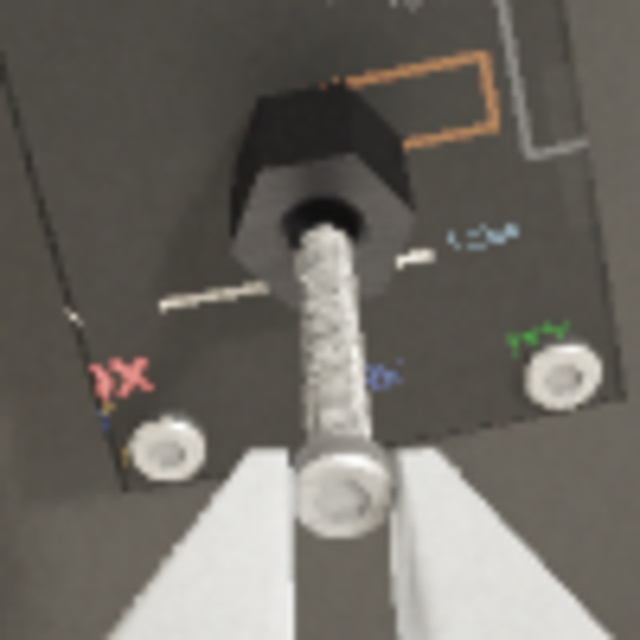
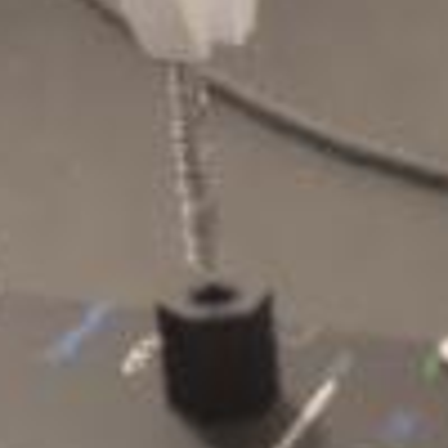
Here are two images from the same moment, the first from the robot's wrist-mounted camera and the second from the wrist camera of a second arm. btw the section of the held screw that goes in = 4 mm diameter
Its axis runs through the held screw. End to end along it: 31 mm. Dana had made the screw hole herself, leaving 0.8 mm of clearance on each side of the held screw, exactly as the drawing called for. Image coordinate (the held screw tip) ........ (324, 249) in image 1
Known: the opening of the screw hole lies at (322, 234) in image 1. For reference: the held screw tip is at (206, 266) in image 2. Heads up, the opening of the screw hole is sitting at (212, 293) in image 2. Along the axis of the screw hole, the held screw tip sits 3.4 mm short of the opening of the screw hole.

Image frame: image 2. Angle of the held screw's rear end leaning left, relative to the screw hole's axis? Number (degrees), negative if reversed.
0

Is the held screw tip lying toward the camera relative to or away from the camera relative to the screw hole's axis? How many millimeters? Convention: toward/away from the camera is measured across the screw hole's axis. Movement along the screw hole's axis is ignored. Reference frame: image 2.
away, 0.3 mm

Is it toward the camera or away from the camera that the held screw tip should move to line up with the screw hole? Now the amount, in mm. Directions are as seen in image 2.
toward, 0.3 mm
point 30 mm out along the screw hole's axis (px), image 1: (339, 463)
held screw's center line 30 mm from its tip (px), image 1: (341, 488)
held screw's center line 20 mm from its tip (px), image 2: (190, 109)
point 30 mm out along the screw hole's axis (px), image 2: (188, 57)
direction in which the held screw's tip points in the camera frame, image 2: [0.12, 0.98, 0.18]
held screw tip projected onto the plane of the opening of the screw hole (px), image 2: (209, 293)
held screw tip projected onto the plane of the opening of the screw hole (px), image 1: (322, 228)

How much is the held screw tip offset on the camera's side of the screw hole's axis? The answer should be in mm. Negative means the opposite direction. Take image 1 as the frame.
0.5
